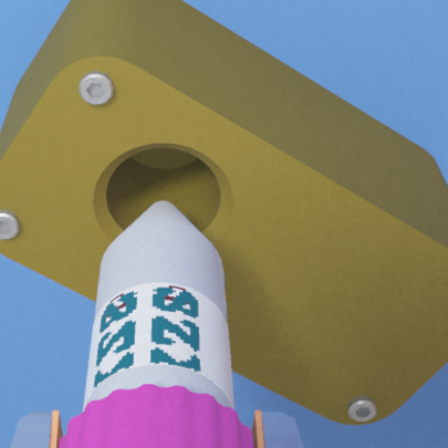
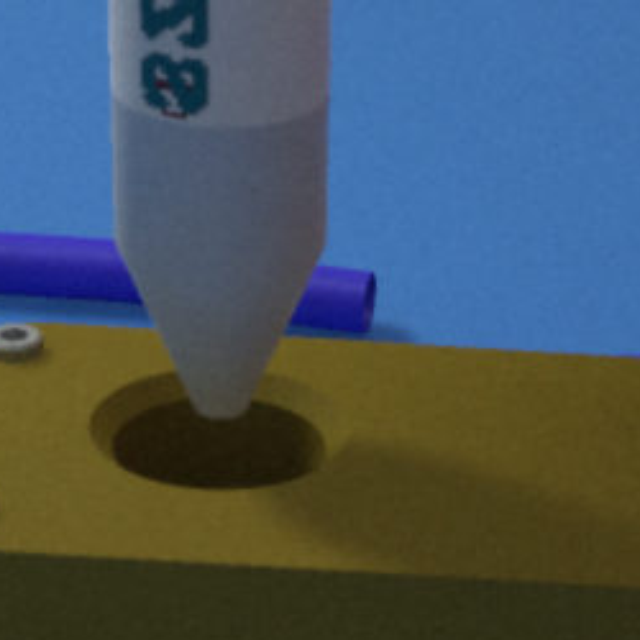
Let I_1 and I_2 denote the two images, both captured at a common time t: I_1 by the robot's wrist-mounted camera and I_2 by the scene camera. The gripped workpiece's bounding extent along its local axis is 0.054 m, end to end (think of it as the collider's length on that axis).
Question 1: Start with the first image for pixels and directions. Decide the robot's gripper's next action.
It's lined up and straight, so push it straight in.
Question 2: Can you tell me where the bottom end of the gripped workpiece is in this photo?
(163, 212)
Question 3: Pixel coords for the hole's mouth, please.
(163, 204)
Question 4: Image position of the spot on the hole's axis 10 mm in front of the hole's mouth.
(162, 244)
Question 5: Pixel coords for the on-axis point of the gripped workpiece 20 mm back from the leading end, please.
(161, 301)
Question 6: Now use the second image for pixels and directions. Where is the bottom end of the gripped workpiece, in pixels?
(220, 407)
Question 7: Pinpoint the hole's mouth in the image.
(219, 426)
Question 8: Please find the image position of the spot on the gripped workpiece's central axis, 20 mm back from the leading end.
(220, 169)
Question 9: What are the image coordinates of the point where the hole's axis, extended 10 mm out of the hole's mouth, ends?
(219, 312)
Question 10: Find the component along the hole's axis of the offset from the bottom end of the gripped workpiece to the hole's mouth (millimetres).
2
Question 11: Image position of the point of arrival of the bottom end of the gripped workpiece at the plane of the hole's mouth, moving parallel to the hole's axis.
(220, 428)
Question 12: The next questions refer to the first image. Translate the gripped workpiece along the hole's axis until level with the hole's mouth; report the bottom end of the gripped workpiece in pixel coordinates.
(163, 205)
